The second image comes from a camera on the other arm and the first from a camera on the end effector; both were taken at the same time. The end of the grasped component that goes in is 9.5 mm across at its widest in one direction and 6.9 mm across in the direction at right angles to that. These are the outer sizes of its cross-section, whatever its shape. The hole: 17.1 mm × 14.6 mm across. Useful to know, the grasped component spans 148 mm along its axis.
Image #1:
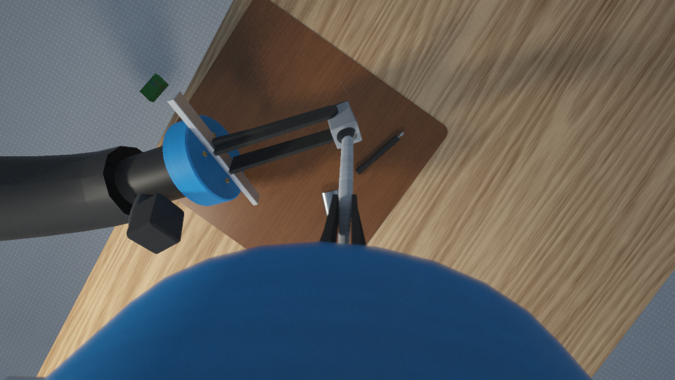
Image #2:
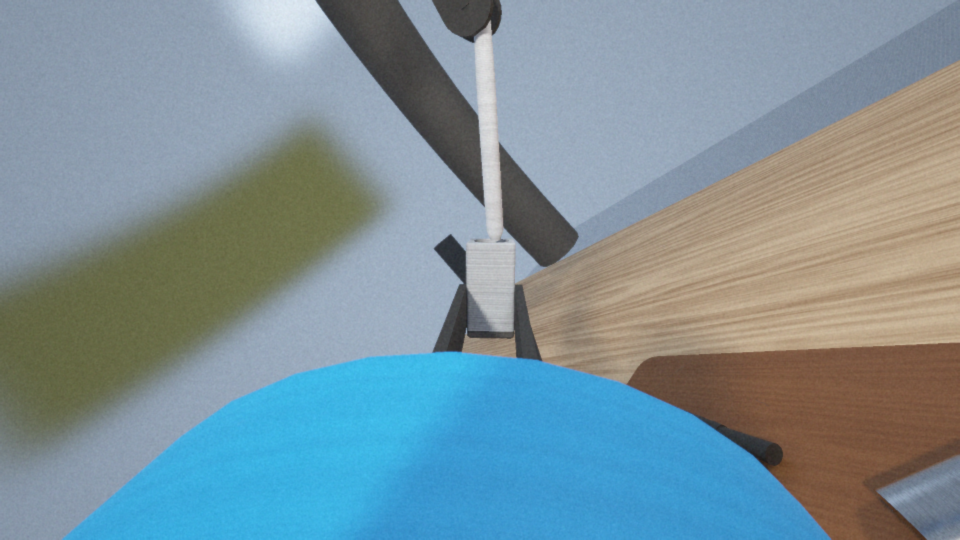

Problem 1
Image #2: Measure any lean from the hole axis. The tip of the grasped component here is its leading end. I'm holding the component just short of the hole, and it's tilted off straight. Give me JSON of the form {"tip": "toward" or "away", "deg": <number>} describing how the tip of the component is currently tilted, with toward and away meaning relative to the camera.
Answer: {"tip": "away", "deg": 11}

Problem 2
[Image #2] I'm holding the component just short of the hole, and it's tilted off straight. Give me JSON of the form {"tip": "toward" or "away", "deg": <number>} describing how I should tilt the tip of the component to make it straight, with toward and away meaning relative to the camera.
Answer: {"tip": "toward", "deg": 11}

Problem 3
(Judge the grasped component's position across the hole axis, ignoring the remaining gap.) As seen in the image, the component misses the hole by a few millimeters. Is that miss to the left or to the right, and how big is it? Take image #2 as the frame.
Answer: To the right, 2 mm

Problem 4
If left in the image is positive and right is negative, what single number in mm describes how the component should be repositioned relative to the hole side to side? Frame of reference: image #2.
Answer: +2 mm

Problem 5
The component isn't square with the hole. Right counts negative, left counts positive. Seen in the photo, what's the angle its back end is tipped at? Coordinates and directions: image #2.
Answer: 4°

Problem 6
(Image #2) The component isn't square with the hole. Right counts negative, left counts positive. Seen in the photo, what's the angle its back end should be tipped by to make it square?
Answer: -4°
